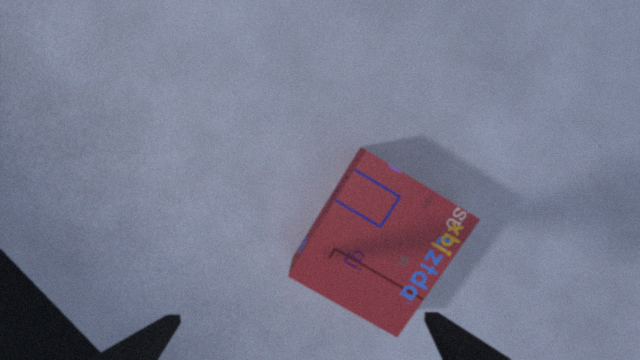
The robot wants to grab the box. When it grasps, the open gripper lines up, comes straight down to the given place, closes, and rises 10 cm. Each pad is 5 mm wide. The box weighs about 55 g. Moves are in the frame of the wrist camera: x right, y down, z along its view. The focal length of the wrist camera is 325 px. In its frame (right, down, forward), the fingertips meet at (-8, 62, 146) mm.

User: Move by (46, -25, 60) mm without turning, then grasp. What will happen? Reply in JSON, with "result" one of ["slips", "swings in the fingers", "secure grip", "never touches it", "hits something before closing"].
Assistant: {"result": "secure grip"}

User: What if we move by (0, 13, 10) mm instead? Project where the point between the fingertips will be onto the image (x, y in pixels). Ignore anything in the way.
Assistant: (303, 334)

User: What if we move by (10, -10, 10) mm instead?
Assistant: (323, 286)
